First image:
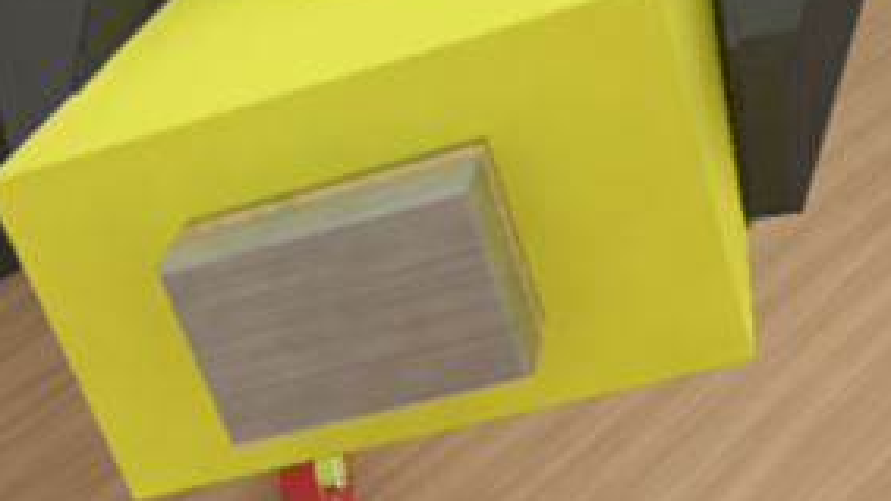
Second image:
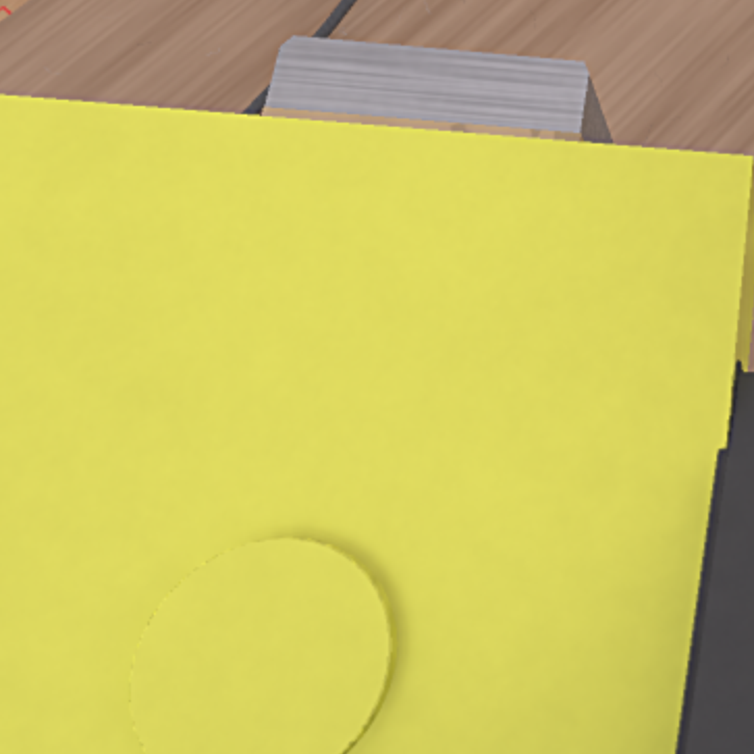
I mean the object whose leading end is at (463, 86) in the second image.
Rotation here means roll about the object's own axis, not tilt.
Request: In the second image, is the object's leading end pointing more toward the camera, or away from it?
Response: Away
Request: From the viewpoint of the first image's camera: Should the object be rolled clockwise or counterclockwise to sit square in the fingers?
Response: Clockwise
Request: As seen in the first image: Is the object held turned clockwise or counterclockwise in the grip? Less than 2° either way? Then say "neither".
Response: Counterclockwise
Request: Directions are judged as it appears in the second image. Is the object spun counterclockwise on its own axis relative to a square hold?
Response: No
